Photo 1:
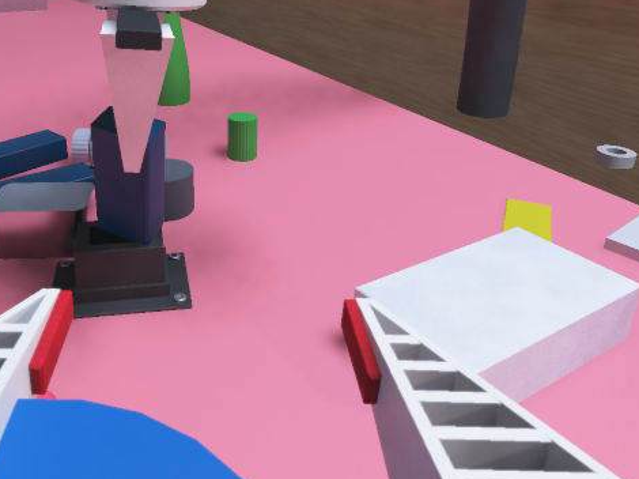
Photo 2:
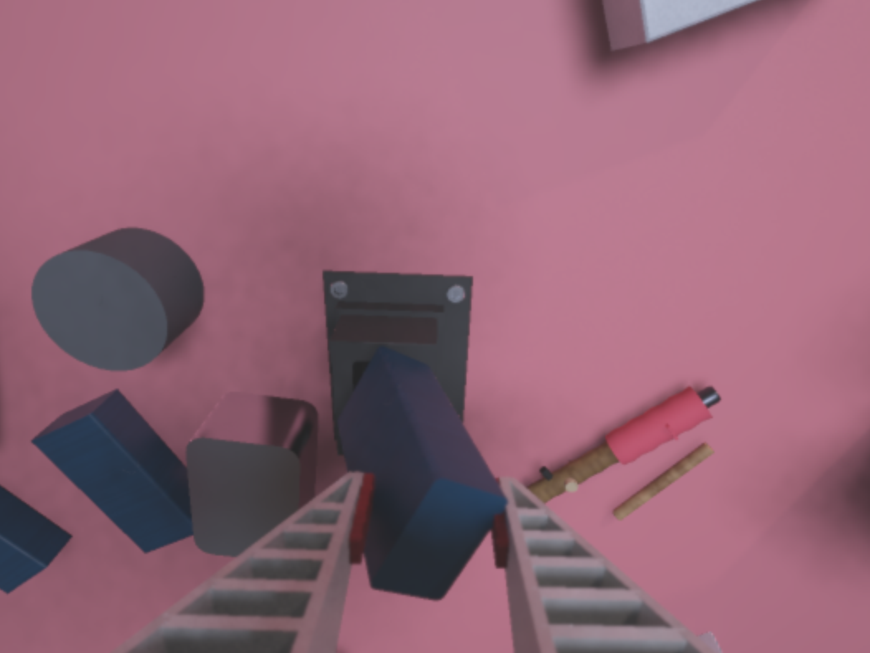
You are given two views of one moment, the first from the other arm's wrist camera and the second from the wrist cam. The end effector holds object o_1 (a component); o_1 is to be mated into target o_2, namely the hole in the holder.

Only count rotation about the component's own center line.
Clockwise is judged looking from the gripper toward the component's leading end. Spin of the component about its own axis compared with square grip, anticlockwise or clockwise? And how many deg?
28.9 degrees clockwise
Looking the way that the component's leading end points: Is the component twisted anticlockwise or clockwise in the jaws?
Clockwise
